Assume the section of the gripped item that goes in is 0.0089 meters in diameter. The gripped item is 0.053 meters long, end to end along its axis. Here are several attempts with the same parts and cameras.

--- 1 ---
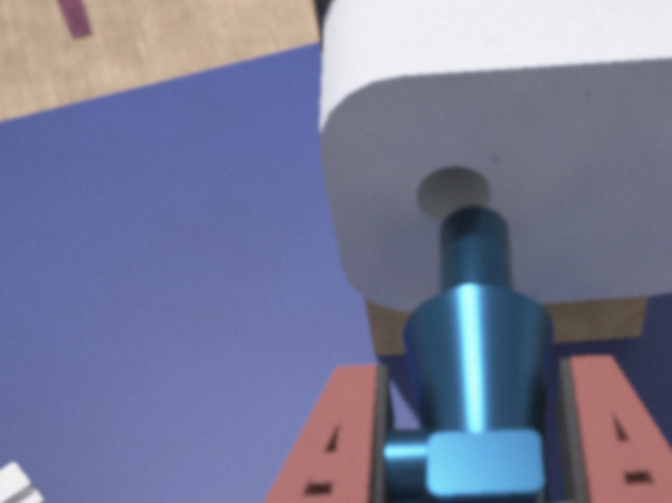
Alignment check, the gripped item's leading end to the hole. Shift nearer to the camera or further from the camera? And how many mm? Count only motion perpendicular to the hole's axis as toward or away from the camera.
4.2 mm nearer
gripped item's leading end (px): x=474, y=230
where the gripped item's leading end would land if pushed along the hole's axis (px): x=472, y=218

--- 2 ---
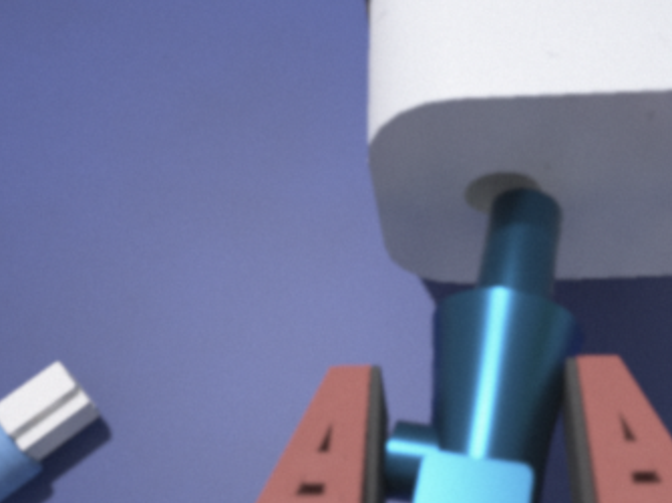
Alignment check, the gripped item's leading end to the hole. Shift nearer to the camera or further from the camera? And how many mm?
1.9 mm nearer
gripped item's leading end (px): x=527, y=209
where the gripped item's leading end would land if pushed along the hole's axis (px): x=526, y=201

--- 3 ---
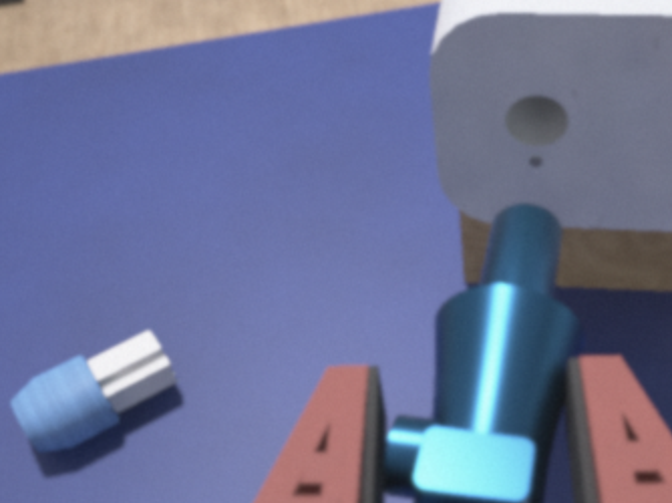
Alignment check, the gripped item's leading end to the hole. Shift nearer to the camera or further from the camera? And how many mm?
5.1 mm further
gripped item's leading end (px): x=527, y=228
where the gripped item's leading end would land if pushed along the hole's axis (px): x=537, y=92

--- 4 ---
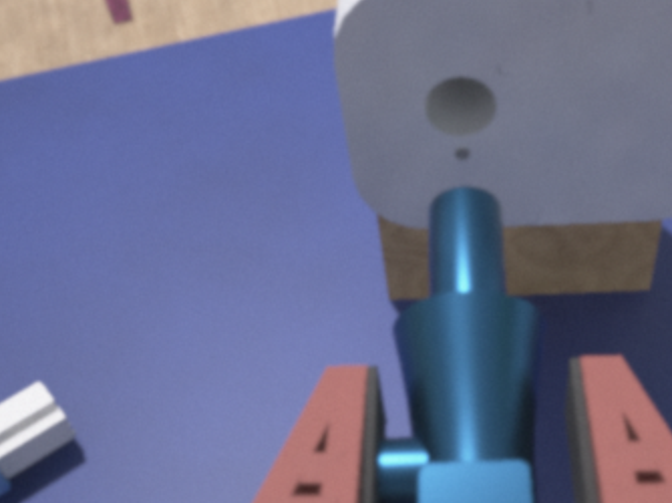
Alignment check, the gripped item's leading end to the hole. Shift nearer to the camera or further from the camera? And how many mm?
3.2 mm nearer
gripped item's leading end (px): x=464, y=207
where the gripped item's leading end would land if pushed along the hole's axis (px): x=462, y=127

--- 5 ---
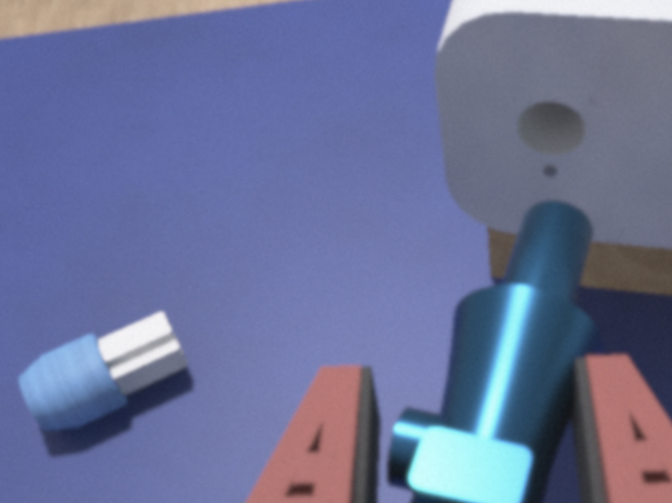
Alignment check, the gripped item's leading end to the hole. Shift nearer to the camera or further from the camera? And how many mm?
0.5 mm further
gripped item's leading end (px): x=558, y=224
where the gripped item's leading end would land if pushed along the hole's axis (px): x=573, y=129

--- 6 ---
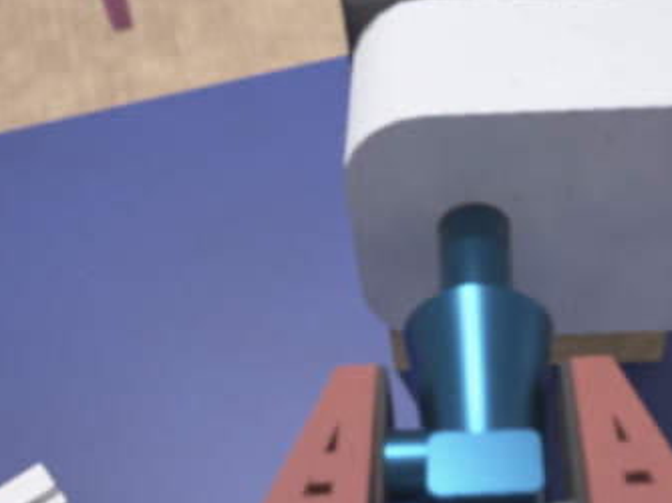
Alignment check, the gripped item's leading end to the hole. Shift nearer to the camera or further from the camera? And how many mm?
0.0 mm
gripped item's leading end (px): x=474, y=230
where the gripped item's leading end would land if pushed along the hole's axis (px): x=474, y=229

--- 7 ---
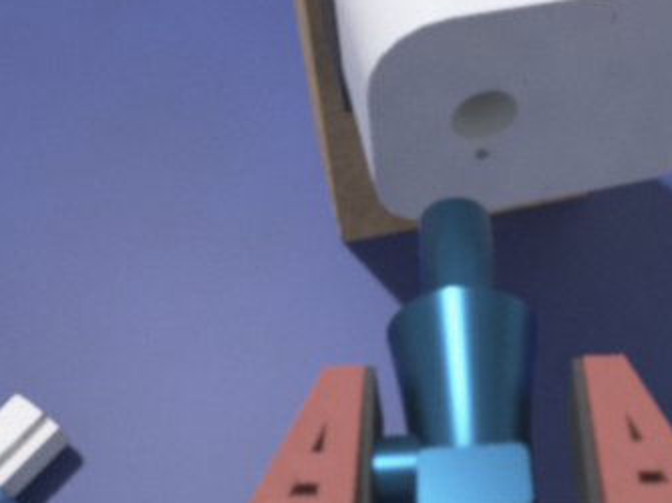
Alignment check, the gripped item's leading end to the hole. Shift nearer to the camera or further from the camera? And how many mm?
1.8 mm further
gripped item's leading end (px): x=454, y=220
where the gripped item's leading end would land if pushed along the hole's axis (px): x=426, y=126
